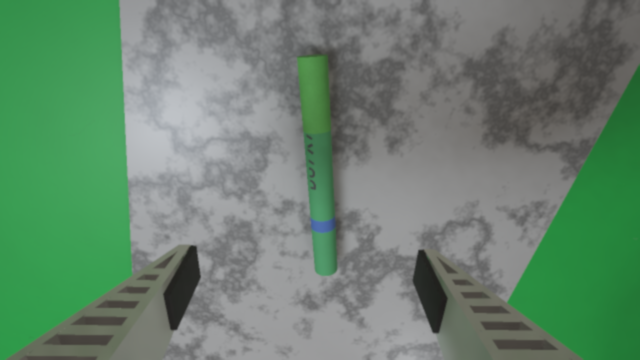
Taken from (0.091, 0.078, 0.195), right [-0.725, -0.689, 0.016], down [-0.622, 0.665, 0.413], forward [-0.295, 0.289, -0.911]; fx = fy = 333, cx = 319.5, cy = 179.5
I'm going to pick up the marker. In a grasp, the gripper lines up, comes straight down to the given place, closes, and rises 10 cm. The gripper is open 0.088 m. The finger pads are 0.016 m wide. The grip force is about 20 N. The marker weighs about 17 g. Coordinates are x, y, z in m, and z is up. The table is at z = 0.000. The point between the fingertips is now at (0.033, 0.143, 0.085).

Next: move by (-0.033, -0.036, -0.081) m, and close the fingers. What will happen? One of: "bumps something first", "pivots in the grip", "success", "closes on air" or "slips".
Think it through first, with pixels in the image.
Open fingertips: (318, 173) and (457, 176)
Their height above the table: 0.004 m
Way in: a finger hits the marker at (317, 169).
Answer: bumps something first
